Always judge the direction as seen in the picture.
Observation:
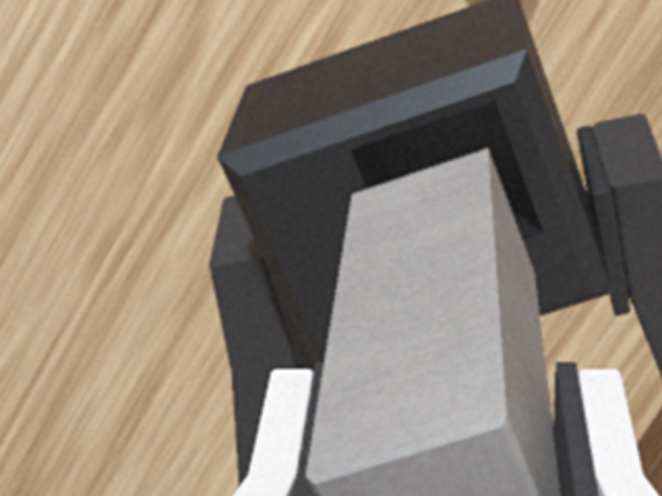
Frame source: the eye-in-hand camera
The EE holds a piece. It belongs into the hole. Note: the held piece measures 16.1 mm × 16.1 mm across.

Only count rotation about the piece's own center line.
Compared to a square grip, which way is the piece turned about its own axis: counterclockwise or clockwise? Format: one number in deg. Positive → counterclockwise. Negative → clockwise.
20
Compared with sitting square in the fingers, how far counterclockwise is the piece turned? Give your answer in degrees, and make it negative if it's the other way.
20
